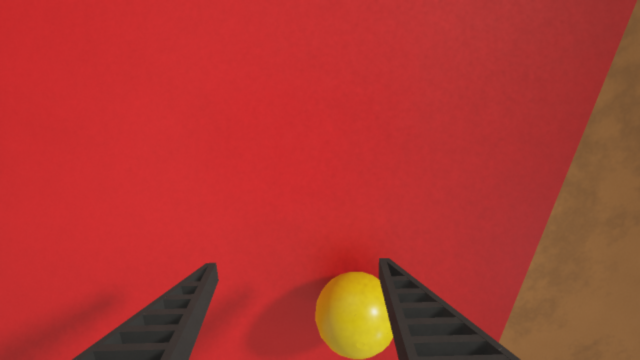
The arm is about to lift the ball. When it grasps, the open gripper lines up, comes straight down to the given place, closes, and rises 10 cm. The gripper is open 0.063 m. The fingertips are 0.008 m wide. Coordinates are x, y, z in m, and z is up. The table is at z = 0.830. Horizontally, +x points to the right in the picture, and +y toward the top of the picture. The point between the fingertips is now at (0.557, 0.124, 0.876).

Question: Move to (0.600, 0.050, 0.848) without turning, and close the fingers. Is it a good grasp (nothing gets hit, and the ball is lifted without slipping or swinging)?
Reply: No.

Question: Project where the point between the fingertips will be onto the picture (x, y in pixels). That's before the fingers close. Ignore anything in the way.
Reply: (385, 359)
